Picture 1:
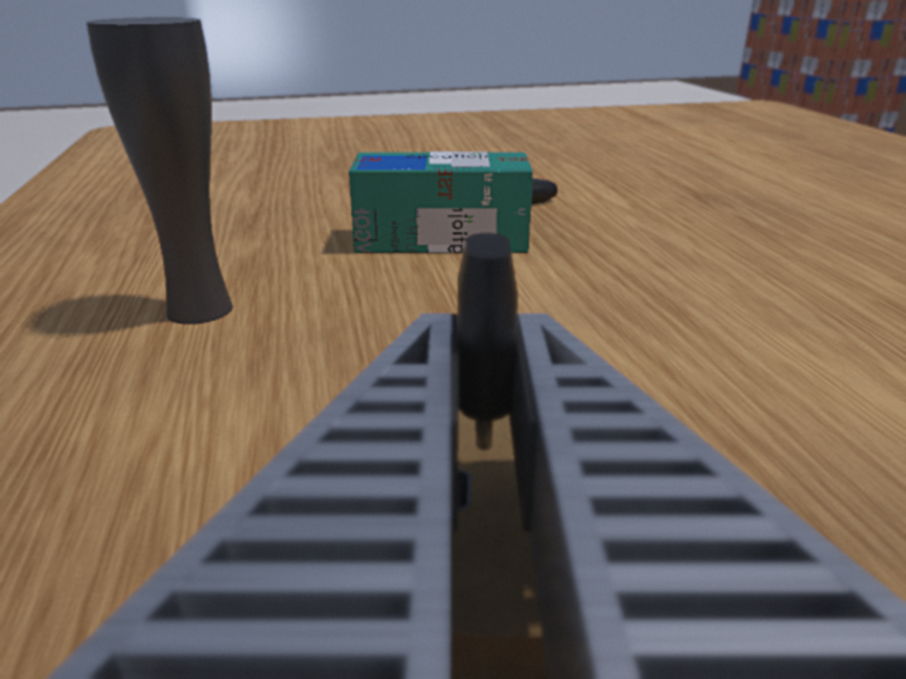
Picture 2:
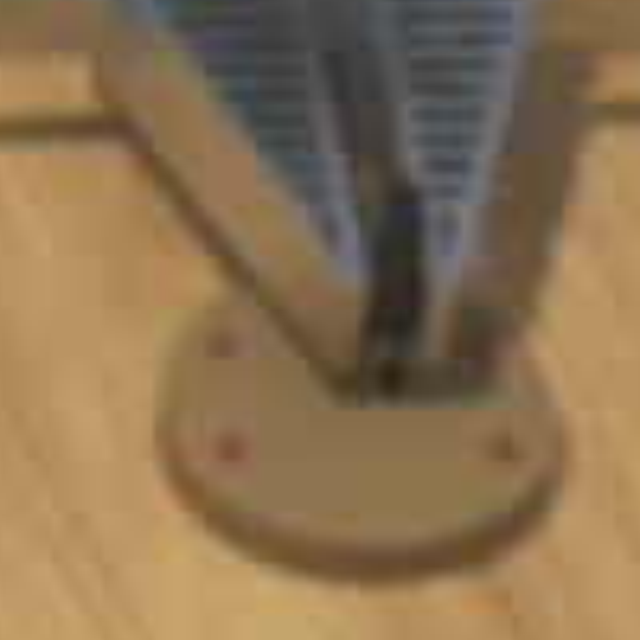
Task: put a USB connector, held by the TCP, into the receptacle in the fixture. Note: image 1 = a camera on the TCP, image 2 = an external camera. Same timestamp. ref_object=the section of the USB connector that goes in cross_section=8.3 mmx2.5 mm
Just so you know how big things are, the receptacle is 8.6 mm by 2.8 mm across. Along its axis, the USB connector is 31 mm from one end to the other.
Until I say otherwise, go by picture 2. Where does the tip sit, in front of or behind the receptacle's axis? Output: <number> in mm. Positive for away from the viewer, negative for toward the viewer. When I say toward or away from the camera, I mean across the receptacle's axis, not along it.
-3.5
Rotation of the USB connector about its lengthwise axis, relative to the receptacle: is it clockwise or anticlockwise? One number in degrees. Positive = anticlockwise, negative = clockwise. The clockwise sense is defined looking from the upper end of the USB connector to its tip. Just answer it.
3
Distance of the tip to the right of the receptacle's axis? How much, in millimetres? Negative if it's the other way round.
-2.9
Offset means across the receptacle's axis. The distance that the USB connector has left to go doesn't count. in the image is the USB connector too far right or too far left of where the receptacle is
too far left
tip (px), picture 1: (483, 435)
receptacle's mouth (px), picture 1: (458, 489)
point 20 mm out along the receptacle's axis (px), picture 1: (459, 381)
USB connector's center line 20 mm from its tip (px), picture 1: (486, 320)
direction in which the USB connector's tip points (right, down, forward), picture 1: [0.00, 0.88, 0.47]
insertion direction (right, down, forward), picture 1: [0.00, 0.88, 0.47]
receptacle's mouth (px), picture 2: (389, 374)
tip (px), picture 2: (377, 347)
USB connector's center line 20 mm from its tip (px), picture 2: (395, 255)
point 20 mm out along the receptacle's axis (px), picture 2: (408, 284)
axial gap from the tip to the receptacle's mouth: 8.7 mm
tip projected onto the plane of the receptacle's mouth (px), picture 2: (369, 386)
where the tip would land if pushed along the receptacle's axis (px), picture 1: (482, 478)
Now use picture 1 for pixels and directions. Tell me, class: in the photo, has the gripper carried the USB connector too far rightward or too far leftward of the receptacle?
It has carried it too far rightward.
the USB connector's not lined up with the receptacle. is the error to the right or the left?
to the right
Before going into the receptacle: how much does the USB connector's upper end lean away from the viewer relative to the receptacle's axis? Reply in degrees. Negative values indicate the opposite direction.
0
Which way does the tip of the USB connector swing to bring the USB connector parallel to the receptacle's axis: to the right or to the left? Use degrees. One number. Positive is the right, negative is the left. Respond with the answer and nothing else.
0
